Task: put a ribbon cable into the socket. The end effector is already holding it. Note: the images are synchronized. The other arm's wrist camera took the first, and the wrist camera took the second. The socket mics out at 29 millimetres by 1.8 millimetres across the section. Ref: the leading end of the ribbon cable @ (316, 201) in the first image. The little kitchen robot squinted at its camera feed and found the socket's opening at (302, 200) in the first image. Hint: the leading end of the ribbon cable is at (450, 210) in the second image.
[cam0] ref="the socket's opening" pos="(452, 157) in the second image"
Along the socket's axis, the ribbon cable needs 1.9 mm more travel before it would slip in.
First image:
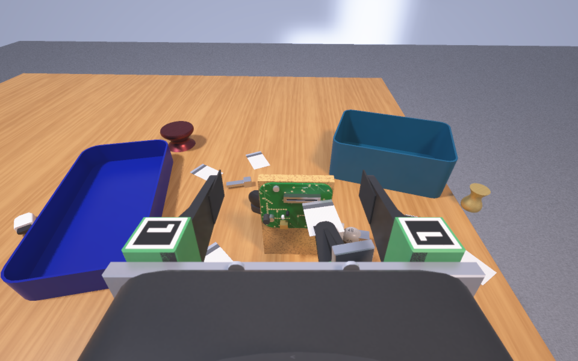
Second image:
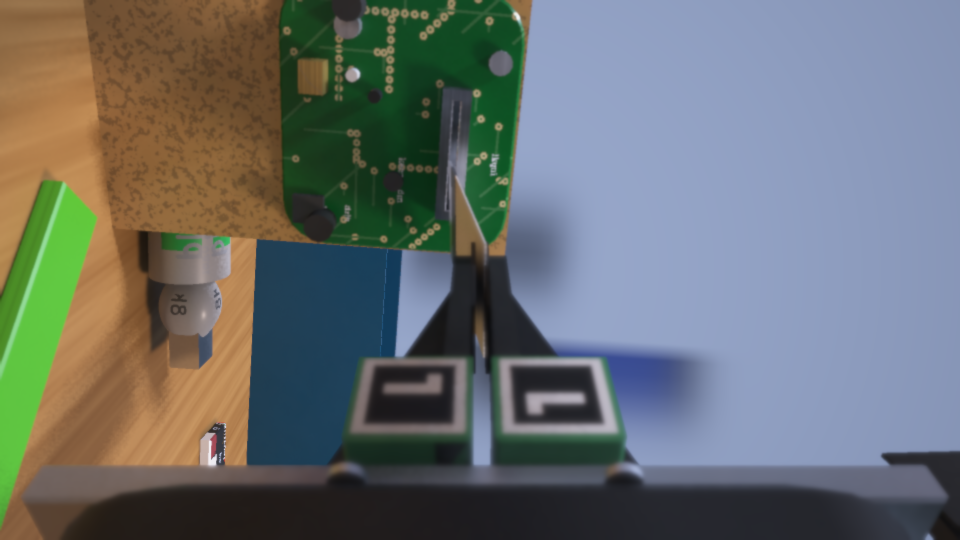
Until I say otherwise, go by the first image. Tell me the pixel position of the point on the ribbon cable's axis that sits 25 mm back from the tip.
(321, 217)
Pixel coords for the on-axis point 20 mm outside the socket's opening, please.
(302, 215)
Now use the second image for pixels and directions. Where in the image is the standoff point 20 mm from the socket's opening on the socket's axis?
(451, 177)
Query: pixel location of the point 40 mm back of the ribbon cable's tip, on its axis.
(478, 287)
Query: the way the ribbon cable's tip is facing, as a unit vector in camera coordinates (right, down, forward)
[-0.18, -0.49, 0.85]
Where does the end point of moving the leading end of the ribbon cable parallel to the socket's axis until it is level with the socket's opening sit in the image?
(450, 208)
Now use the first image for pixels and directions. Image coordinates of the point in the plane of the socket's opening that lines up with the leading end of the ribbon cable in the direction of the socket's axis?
(316, 200)
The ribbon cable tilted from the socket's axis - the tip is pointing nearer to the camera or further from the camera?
further
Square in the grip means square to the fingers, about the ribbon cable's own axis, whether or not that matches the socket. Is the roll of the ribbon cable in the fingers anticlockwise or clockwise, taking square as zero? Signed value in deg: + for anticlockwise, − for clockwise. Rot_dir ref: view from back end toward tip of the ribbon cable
0.0
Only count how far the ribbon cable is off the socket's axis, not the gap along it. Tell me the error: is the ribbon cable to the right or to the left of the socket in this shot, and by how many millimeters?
To the right, 13.8 millimeters
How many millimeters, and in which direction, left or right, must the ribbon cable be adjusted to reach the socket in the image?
13.8 mm, left
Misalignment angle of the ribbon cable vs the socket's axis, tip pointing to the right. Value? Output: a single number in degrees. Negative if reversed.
-7.2
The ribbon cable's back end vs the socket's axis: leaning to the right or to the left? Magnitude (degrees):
right, 7.2 degrees
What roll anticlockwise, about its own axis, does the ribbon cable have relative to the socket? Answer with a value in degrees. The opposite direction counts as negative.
+5.5
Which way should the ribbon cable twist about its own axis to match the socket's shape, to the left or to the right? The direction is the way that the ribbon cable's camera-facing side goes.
right
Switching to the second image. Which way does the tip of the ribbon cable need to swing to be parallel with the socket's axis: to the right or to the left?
right
